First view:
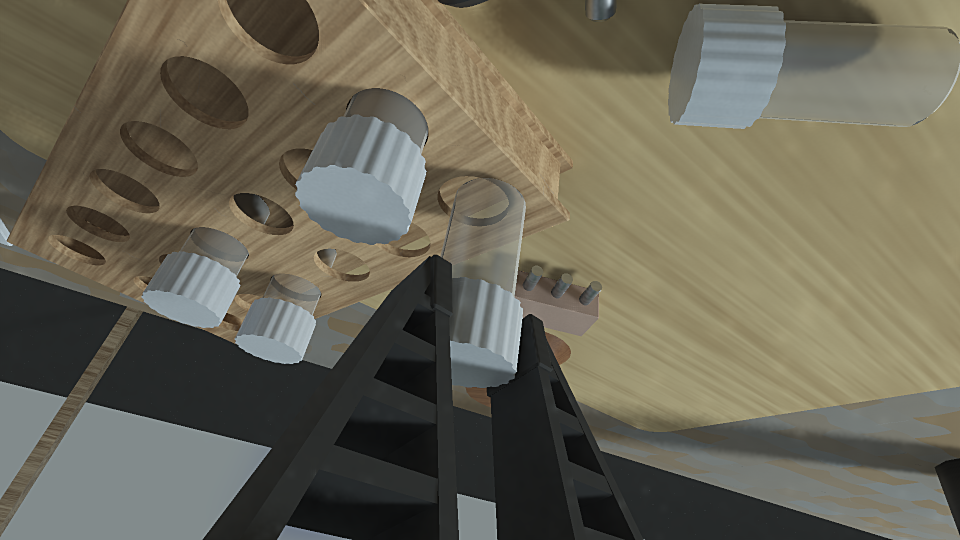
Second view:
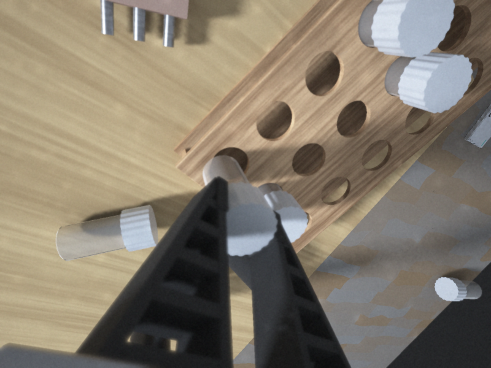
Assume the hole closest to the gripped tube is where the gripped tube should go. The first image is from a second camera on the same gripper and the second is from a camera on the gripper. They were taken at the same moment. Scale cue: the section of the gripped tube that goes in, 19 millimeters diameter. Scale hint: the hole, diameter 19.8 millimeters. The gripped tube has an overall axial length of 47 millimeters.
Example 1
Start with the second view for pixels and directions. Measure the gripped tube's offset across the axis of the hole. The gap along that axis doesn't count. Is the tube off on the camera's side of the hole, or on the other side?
the other side

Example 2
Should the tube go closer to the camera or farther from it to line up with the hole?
Closer

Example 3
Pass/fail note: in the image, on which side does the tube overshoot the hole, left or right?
Left

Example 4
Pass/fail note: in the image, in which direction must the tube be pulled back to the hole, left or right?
Right
